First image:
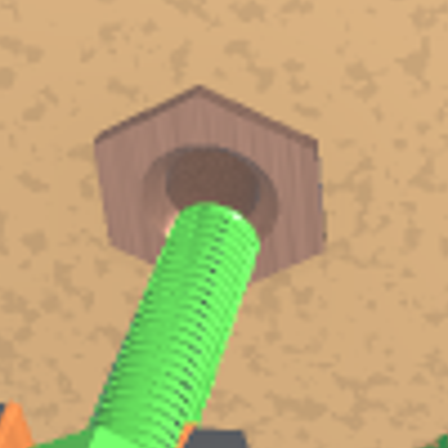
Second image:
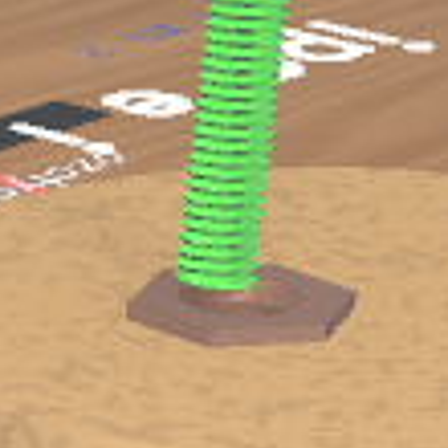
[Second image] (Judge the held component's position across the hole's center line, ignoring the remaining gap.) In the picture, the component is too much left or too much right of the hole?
Too much left

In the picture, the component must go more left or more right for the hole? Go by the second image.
More right

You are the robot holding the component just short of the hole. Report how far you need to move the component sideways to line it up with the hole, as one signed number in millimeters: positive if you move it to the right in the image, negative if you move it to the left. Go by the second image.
+2.7 mm

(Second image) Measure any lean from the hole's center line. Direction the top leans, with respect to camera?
Away from the camera.

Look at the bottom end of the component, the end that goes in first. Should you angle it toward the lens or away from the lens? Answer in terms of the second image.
away

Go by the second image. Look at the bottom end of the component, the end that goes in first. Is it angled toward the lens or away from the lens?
toward

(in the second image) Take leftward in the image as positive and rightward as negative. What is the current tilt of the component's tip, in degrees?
5.2°

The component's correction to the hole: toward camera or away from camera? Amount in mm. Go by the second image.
Toward camera, 2.2 mm.

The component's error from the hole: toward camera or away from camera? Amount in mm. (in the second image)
Away from camera, 2.2 mm.
